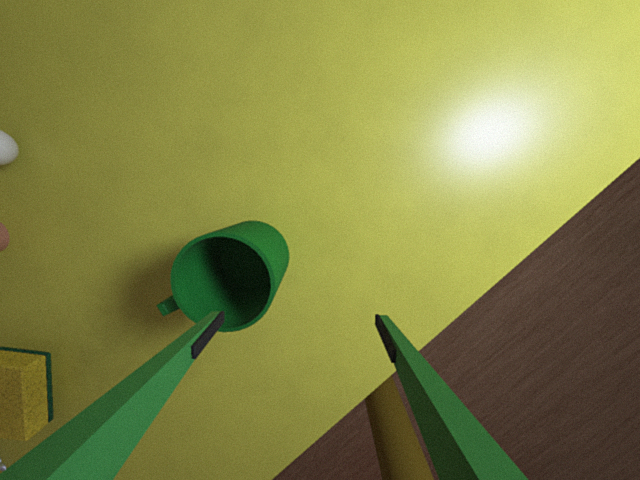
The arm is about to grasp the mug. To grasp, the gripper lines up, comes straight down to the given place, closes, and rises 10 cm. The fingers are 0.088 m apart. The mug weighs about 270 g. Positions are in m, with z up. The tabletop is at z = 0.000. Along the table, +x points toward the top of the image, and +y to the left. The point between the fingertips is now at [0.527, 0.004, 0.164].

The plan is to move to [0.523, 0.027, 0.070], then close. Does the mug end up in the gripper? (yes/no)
yes

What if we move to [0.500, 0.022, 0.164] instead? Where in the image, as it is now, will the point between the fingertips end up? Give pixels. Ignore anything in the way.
[271, 358]

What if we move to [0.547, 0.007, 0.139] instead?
[298, 272]
